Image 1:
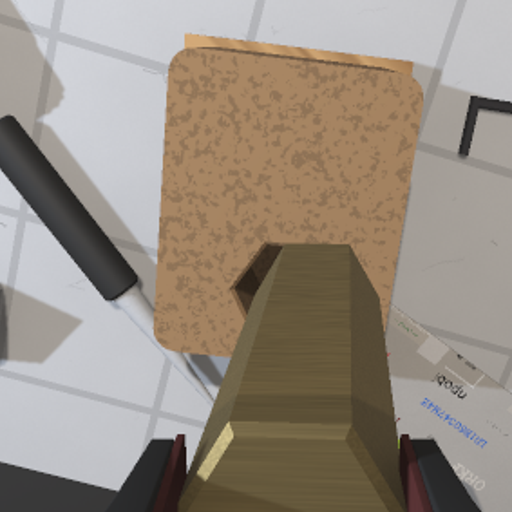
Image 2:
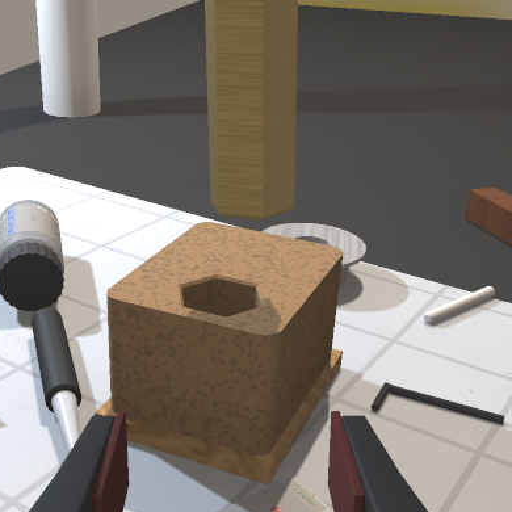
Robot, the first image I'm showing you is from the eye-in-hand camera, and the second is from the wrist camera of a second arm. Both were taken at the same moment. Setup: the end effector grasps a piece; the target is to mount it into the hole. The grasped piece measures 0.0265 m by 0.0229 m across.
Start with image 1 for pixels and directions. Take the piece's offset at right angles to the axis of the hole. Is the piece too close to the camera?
Yes.
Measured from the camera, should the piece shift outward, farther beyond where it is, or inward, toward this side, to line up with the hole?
Outward
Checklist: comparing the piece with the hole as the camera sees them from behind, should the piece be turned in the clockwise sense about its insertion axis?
Yes
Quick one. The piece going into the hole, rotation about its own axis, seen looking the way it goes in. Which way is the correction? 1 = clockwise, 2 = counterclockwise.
1
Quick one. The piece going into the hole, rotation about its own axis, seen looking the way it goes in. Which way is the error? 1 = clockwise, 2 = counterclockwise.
2
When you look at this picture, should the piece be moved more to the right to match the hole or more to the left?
left
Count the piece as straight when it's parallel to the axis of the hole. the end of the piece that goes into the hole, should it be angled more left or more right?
left
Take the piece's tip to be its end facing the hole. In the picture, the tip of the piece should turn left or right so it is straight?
left
